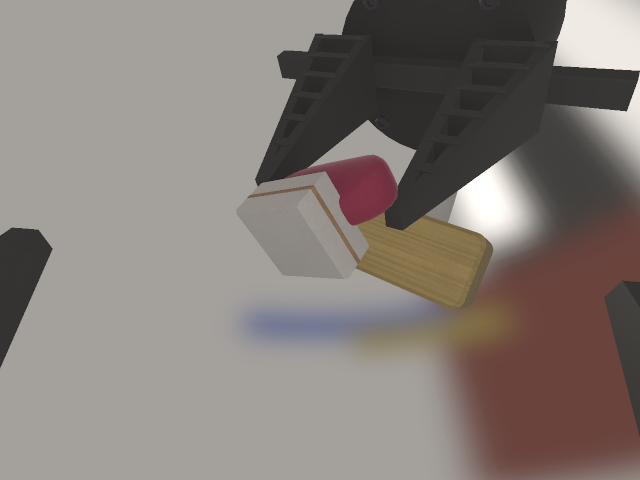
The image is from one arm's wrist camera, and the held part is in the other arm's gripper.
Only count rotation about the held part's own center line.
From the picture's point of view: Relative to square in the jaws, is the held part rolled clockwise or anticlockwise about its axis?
anticlockwise
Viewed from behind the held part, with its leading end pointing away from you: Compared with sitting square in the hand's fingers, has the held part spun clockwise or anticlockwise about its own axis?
clockwise
